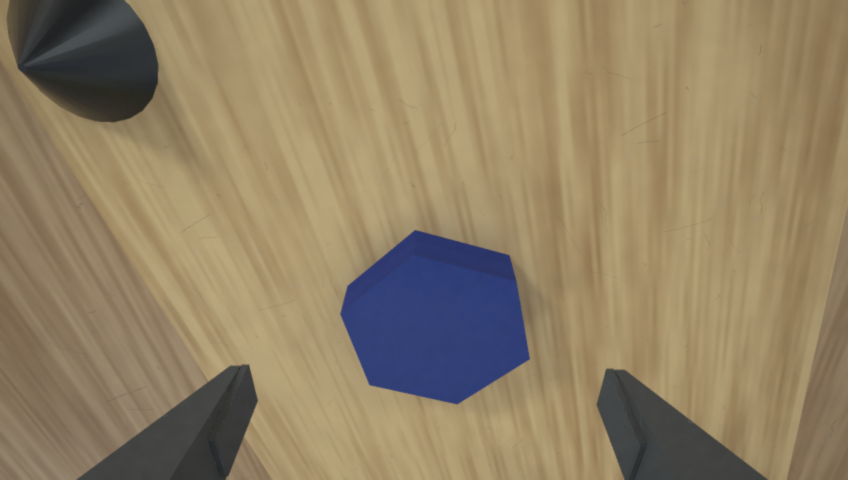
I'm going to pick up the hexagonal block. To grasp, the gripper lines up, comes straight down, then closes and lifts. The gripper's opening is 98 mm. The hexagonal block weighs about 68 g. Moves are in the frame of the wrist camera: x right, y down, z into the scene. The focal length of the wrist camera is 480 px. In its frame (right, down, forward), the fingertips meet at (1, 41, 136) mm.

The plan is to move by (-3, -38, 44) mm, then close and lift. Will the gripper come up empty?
Yes.

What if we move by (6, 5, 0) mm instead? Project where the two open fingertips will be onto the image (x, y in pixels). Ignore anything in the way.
(275, 398) and (621, 402)

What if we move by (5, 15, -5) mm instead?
(265, 441) and (624, 445)

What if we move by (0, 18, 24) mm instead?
(279, 415) and (574, 418)

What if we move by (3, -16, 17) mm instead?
(282, 315) and (589, 318)

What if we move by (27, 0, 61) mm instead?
(372, 338) and (612, 341)
